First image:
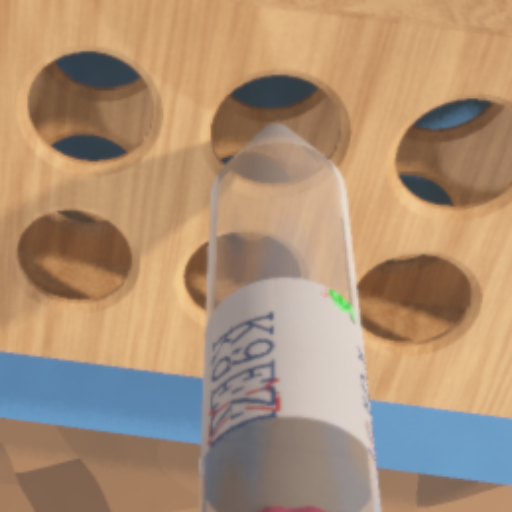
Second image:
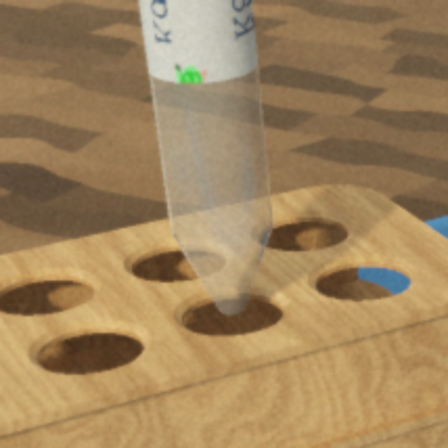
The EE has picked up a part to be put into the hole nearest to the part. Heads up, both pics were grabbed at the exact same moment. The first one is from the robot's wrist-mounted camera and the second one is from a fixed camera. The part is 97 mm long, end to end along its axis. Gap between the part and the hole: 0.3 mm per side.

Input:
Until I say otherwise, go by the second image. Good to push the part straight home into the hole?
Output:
Yes. It's lined up and straight, so guide it straight in.
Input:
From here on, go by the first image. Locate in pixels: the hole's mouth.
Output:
[275, 136]
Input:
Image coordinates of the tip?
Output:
[275, 137]
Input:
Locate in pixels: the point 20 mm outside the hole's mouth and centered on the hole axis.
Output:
[277, 211]
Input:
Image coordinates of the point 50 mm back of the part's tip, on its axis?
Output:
[282, 349]
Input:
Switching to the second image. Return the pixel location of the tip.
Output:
[232, 309]
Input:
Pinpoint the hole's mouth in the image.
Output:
[232, 310]
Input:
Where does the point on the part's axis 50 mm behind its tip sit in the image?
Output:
[202, 55]
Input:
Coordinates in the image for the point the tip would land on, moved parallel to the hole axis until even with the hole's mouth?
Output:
[232, 310]
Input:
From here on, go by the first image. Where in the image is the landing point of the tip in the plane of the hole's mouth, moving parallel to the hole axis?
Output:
[275, 136]
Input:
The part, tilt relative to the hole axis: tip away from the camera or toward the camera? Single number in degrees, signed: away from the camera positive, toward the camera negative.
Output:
0.0
